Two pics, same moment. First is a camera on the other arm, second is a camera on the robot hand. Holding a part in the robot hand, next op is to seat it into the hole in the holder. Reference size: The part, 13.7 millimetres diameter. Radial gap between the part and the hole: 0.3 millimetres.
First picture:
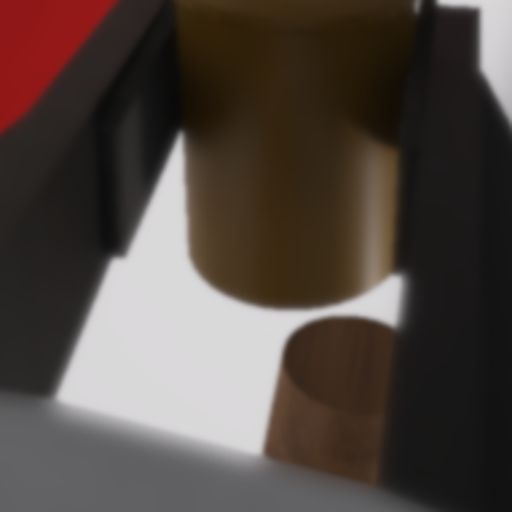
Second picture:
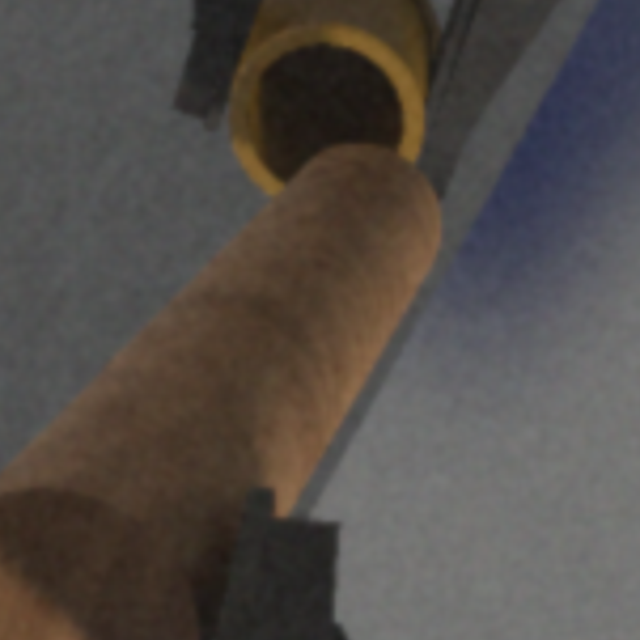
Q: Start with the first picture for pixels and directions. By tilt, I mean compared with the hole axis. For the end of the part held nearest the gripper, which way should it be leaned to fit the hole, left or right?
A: right
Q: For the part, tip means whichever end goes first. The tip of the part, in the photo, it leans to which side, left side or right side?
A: right
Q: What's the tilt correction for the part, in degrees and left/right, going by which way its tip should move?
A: 9° left
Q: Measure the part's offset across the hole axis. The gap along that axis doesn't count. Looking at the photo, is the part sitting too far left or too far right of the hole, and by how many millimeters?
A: Too far right, 5.4 mm
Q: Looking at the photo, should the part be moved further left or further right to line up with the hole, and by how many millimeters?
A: Further left, 5.4 mm
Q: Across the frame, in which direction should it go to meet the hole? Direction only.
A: left
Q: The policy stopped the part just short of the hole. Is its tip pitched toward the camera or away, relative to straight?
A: Its tip is pitched away from the camera.
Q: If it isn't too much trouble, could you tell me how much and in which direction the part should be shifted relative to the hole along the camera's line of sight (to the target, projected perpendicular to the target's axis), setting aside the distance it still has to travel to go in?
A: 2.4 mm toward the camera
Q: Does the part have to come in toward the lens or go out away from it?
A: in
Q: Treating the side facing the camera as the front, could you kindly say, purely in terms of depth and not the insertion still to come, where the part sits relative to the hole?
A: Behind it
